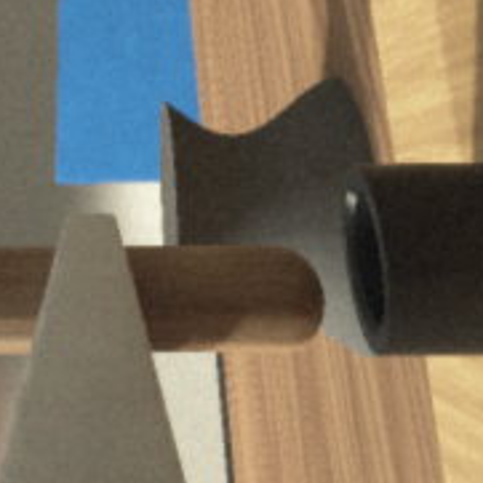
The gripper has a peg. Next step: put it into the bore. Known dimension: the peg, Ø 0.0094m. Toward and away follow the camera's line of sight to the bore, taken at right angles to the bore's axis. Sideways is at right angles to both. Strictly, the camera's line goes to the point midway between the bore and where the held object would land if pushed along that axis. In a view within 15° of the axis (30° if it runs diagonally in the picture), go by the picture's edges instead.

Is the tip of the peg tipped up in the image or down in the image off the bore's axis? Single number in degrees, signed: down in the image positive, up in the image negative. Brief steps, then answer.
Tip at (322,297)
30 mm back along its center line: (41,298)
If it were straight, that would be at (41,299)
The difference has a component of 1.2 px up in the image
At about 11.46 px/mm, that's 1.2 / 11.46 = 0.1 mm
Its tail end leans asin(0.1 / 30) = 0° that way
Final answer: 0
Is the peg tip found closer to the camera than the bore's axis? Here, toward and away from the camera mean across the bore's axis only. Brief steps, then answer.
Tip at (322,297), bore at (363,255)
Gap along the axis ≈ 3.5 mm
Pushed straight in, it lands at (355,296)
Its miss has a component of 13.4 px farther from the camera
Scale that way ≈ 2.35 px/mm
Offset = 13.4 / 2.35 = 5.7 mm
Final answer: No
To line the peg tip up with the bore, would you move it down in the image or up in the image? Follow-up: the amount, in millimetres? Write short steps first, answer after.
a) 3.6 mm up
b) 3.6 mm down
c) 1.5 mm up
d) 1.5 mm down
Tip at (322,297), bore at (363,255)
Gap along the axis ≈ 3.5 mm
Pushed straight in, it lands at (355,296)
Its miss has a component of 41.4 px down in the image
Scale that way ≈ 11.59 px/mm
Offset = 41.4 / 11.59 = 3.6 mm
Final answer: a
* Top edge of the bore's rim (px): (354,190)
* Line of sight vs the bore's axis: 76 degrees
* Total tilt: 1 degree
